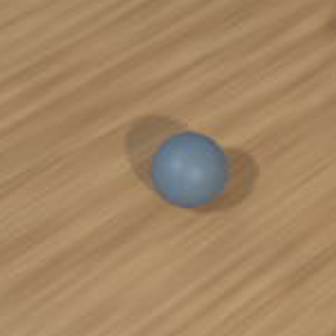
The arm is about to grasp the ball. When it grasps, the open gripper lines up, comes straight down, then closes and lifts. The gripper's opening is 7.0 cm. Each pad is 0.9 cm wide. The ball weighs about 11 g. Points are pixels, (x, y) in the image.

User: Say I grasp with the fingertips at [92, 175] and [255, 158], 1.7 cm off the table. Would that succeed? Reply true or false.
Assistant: true
